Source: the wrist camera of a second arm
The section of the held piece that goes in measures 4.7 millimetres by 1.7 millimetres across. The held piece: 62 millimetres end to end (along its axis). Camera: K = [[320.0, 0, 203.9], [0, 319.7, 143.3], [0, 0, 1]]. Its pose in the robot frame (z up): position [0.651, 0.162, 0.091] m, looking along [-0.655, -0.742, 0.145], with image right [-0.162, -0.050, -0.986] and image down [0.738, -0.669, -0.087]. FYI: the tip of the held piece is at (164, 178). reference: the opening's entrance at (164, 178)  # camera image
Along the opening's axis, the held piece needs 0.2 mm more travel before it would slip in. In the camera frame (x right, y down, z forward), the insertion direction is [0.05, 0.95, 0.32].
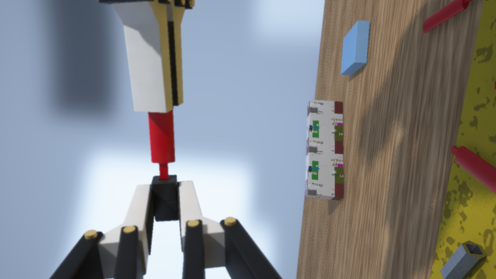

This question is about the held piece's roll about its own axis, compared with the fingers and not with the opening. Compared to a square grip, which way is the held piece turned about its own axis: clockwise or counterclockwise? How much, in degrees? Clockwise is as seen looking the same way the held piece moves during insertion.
Hard to tell from this view: probably between 28.0 degrees clockwise and 24.0 degrees counterclockwise. I'd look again from closer, or from another side.

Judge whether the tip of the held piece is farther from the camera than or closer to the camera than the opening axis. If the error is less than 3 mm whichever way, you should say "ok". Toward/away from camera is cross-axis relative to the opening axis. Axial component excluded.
ok

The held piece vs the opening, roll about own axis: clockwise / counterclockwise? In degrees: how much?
Can't tell exactly from this view: probably between 43.0 degrees clockwise and 10.0 degrees counterclockwise. A closer look or another angle would help.

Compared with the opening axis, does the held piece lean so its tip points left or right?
left

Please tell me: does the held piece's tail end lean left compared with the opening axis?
no

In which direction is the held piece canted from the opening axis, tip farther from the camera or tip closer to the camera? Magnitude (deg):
closer, 0.3 degrees

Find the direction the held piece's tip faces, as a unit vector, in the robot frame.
[0.49, -0.87, -0.05]

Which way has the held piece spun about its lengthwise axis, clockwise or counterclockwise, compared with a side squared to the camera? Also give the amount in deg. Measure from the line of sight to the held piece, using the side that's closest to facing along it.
Unclear from this view: somewhere between 14.0 degrees clockwise and 39.0 degrees counterclockwise. A closer look or another angle would help.

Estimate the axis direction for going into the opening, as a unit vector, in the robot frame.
[0.48, -0.87, -0.08]

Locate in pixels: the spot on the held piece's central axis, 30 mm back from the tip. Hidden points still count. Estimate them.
(161, 124)

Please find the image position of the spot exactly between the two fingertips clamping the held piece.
(160, 106)

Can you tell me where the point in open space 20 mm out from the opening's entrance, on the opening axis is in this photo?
(160, 143)

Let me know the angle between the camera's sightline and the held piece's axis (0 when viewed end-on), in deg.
65.8 degrees

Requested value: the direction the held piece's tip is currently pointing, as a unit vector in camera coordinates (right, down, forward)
[0.01, 0.95, 0.31]

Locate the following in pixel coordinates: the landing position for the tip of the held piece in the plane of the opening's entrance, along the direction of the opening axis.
(164, 178)

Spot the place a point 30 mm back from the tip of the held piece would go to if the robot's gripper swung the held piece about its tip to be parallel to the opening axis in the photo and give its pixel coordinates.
(159, 124)
